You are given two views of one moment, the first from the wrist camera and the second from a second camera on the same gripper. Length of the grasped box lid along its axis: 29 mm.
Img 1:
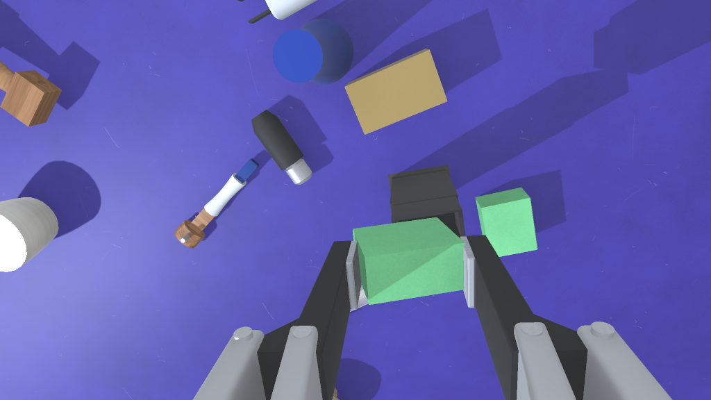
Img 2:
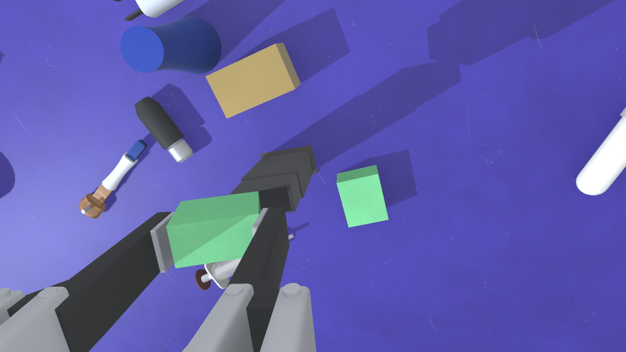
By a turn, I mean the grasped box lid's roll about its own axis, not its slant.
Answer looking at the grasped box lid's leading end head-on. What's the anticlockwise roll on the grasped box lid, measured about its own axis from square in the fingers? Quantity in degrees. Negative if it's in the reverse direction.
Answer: 0

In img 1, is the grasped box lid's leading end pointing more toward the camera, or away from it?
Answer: Away
